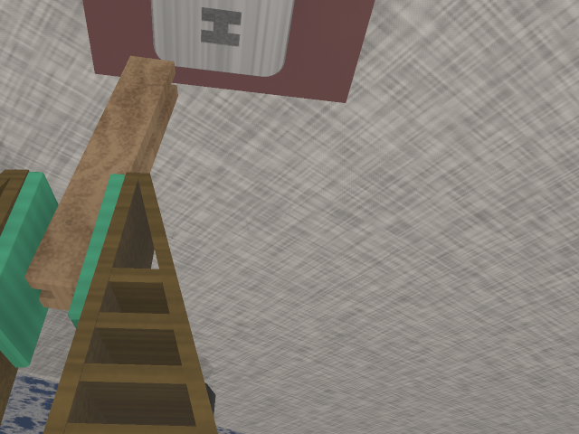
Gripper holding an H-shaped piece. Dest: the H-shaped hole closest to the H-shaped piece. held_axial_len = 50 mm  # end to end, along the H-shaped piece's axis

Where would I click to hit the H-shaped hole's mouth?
(220, 27)

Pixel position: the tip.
(155, 75)

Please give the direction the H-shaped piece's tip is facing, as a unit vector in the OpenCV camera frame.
[0.13, -0.79, 0.60]

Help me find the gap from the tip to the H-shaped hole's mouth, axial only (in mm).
24.8 mm

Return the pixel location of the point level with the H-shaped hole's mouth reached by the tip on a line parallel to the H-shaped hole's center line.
(173, 8)

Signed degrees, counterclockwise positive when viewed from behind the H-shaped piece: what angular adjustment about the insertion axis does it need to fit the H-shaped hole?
-3.7

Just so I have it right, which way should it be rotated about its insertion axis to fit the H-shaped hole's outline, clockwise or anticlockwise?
Clockwise

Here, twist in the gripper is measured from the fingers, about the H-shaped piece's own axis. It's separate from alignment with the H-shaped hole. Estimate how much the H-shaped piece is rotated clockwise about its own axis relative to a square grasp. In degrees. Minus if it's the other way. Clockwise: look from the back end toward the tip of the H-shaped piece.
2.6

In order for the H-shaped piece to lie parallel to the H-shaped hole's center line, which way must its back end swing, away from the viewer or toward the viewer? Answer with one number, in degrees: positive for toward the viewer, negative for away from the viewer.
3.7

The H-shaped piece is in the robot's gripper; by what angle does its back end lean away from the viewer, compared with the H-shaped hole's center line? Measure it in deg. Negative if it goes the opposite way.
3.7

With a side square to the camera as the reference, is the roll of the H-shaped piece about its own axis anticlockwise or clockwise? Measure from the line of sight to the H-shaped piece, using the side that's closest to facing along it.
anticlockwise

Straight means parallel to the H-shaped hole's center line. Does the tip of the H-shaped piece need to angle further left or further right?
Further left

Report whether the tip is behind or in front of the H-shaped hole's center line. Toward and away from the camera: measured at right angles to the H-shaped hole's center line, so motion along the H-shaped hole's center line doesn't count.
in front

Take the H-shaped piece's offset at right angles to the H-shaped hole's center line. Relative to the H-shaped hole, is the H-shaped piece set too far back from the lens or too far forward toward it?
Too far forward toward the lens, 1.3 mm.
